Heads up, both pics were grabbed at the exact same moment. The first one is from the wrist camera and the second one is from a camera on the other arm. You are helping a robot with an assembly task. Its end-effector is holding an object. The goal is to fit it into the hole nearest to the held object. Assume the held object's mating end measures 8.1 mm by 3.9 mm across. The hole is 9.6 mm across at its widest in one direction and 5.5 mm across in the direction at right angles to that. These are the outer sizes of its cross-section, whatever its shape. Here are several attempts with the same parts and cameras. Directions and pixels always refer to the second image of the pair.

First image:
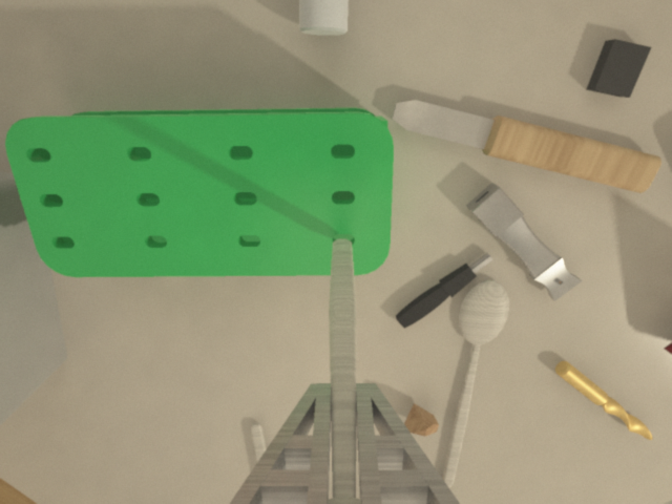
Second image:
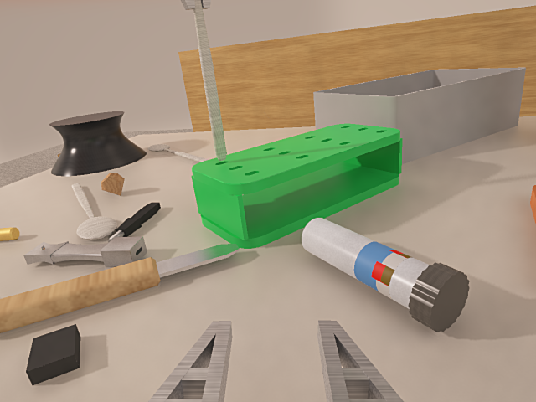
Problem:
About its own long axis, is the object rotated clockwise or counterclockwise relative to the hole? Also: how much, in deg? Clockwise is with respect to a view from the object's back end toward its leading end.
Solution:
0 degrees
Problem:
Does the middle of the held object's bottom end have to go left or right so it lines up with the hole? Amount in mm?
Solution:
Left, 0.6 mm
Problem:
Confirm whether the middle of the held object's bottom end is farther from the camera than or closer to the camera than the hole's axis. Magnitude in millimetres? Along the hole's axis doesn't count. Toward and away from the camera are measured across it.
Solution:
Farther, 0.1 mm
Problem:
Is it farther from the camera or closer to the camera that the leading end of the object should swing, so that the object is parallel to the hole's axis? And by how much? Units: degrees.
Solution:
0 degrees
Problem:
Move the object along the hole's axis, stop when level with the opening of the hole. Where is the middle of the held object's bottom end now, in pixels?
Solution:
[222, 162]

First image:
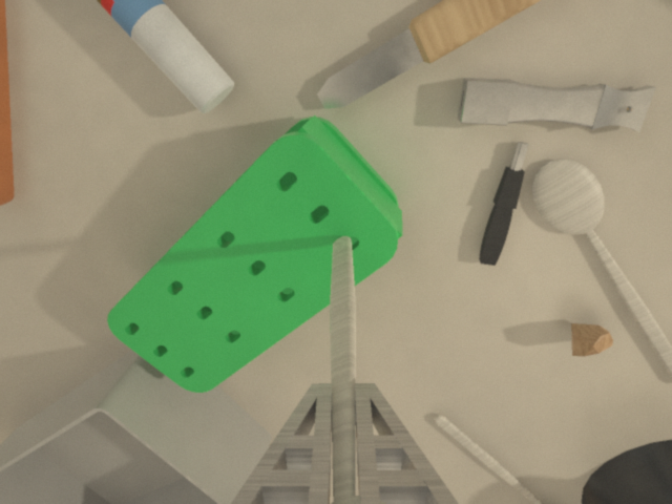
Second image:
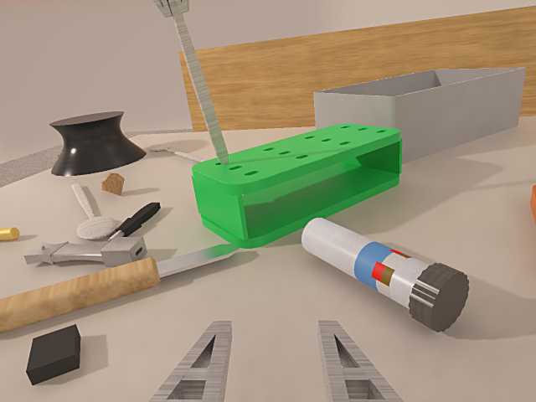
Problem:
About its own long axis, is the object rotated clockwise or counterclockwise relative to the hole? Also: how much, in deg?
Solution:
Clockwise, 16 degrees
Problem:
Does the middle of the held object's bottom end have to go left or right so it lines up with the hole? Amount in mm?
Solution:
Left, 2.2 mm
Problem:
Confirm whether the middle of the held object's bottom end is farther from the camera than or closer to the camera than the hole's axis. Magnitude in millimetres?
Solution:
Closer, 3.4 mm
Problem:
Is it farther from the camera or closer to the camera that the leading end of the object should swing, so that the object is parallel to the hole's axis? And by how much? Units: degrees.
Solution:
Closer, 3 degrees
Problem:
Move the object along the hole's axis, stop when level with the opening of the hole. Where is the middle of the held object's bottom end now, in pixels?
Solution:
[225, 163]
